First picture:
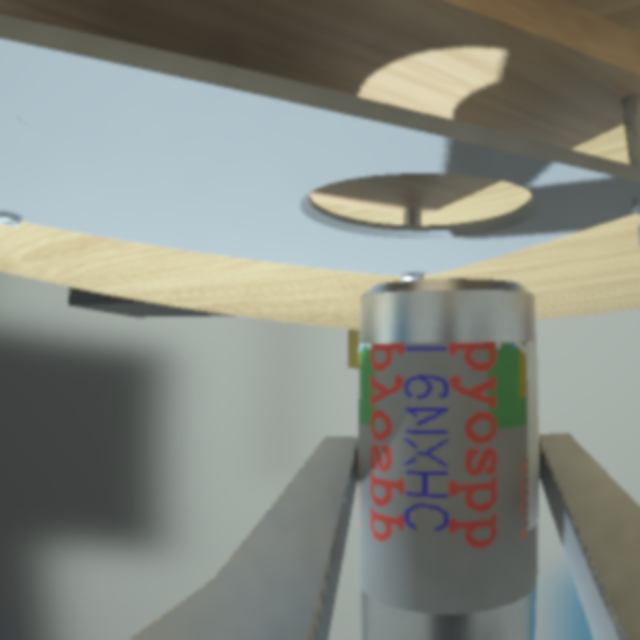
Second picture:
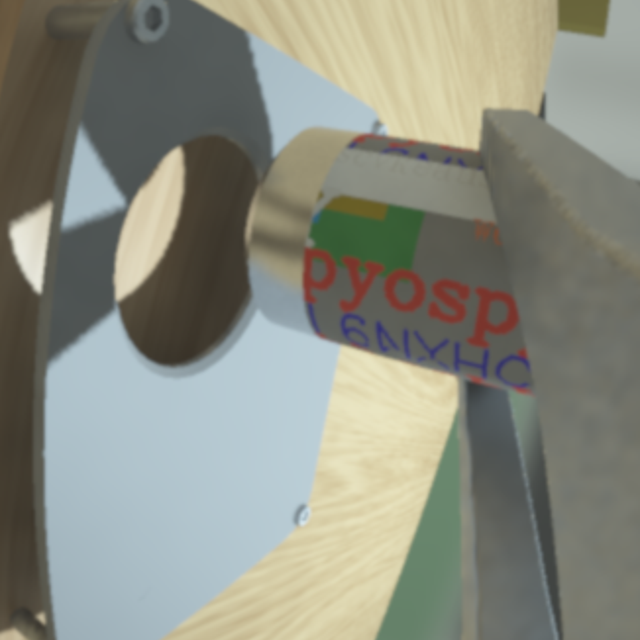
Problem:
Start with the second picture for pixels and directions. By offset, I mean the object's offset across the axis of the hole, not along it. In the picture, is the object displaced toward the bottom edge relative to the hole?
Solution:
No

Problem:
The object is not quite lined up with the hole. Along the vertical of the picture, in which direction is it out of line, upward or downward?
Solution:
Upward

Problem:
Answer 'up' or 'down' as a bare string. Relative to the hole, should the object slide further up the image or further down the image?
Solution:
down

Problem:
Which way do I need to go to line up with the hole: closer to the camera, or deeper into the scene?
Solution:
Closer to the camera.

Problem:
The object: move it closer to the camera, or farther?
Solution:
Closer
